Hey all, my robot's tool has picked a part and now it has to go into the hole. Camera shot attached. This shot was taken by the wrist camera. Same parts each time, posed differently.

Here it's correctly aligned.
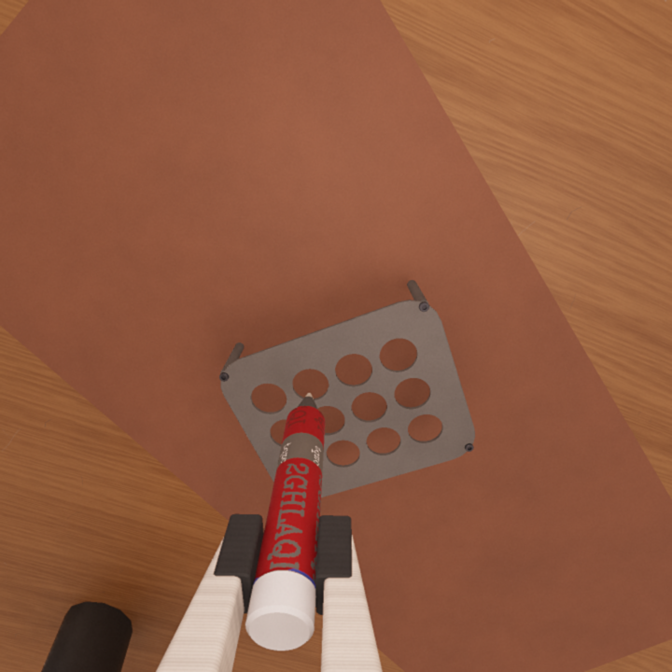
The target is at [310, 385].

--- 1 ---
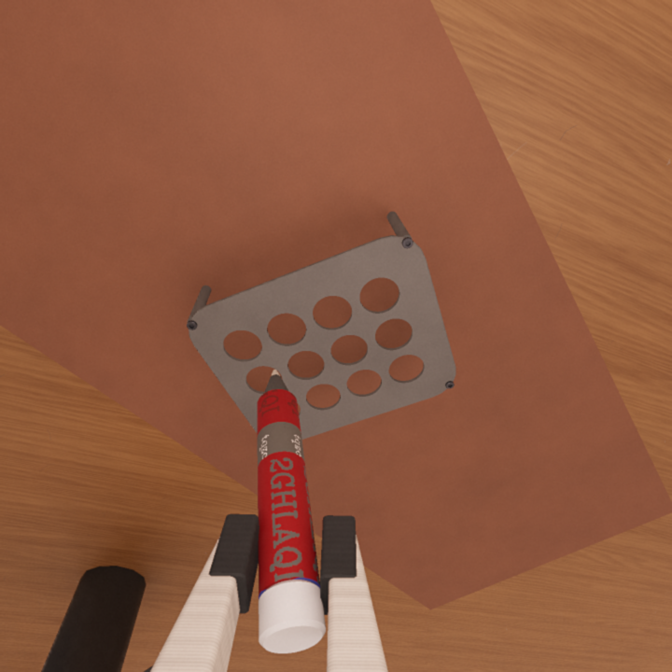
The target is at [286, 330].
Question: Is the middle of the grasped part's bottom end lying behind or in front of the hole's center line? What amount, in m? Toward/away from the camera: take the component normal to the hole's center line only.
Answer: Behind, 0.0146 m
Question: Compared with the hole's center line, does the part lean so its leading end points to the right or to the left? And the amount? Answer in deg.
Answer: Left, 5°
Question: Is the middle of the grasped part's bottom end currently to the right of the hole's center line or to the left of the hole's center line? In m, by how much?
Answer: Left, 0.0041 m

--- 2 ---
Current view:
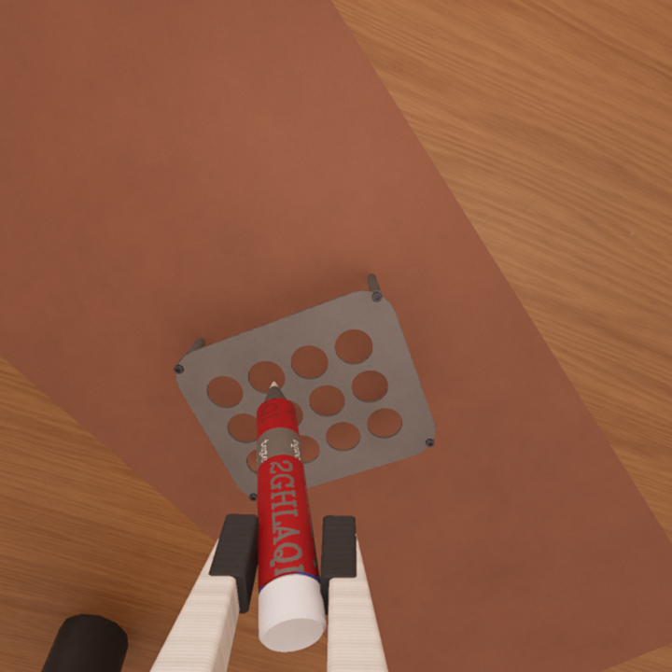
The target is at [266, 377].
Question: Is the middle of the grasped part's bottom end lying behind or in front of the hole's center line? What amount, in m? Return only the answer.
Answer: In front, 0.0036 m
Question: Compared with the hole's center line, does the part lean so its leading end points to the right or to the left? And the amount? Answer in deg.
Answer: Left, 12°
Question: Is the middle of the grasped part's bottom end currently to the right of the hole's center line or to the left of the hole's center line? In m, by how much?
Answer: Right, 0.0041 m

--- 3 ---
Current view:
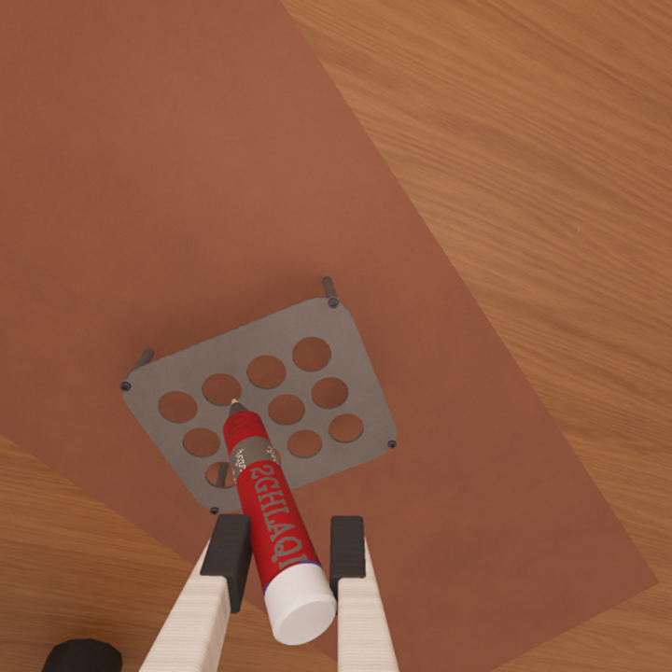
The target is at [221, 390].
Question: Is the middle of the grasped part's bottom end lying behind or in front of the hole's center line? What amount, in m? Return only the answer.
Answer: Behind, 0.0013 m
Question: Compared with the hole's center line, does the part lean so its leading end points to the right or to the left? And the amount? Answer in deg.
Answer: Left, 16°
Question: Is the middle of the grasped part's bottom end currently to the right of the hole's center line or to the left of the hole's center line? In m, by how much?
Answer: Right, 0.0065 m

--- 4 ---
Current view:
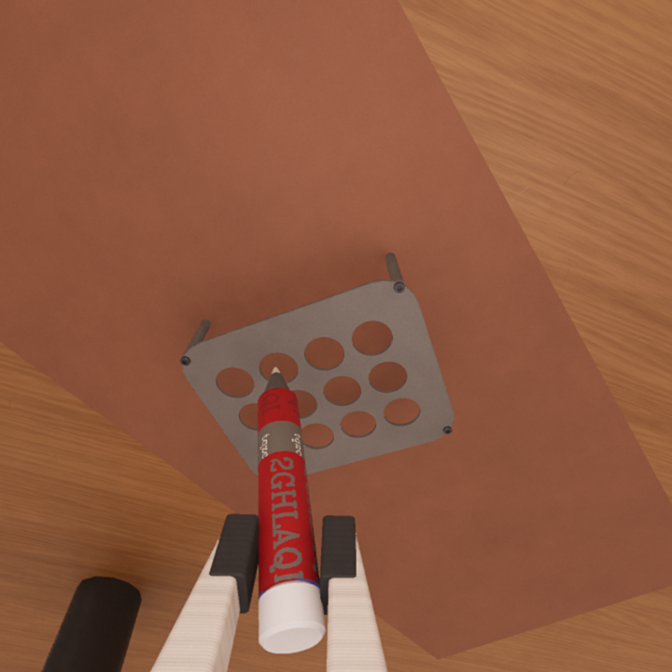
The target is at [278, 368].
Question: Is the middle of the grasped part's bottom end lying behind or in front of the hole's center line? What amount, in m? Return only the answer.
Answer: In front, 0.0013 m
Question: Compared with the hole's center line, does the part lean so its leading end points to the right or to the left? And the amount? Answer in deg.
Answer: Left, 10°
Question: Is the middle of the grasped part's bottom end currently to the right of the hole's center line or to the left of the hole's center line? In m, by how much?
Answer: Left, 0.0014 m

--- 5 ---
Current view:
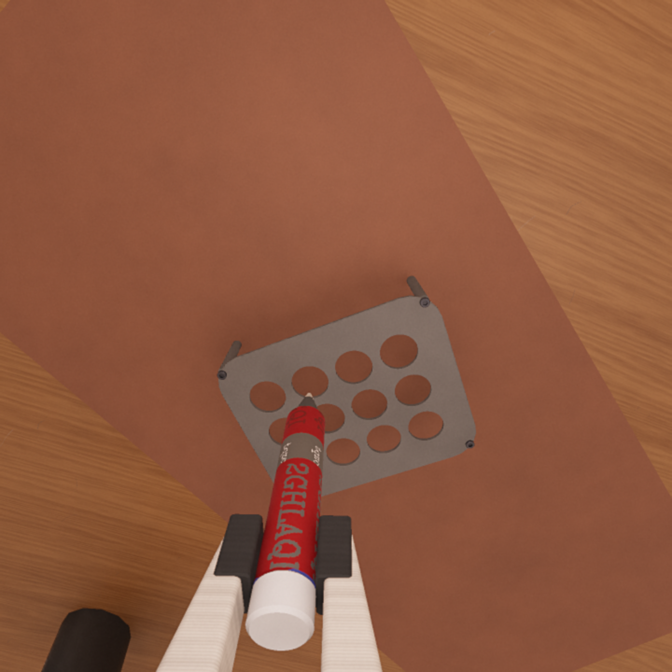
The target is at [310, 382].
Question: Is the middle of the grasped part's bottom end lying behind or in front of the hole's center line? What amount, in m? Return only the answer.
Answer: Behind, 0.0024 m
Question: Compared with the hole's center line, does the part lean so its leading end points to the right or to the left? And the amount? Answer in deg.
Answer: Right, 1°
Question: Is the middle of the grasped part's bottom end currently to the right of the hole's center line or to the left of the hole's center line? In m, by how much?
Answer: Right, 0.0002 m
